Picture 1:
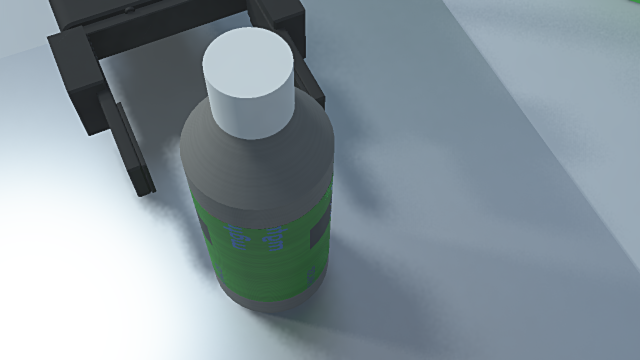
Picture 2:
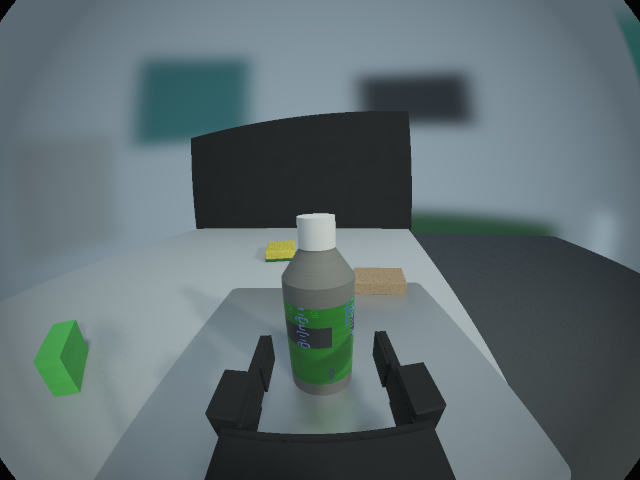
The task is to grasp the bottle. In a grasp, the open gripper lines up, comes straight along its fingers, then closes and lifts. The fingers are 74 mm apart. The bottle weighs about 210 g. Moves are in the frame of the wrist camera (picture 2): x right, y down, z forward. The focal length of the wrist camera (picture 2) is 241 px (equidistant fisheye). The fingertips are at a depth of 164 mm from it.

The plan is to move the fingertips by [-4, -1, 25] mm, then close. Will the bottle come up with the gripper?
Yes.

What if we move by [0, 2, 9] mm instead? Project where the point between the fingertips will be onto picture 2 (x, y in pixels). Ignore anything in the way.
[323, 343]

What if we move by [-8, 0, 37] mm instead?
[313, 328]

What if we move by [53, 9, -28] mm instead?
[404, 371]

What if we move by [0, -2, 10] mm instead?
[323, 339]

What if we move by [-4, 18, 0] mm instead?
[317, 367]

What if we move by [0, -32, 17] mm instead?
[323, 299]

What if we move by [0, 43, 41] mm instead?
[322, 368]

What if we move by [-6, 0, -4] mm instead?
[315, 348]
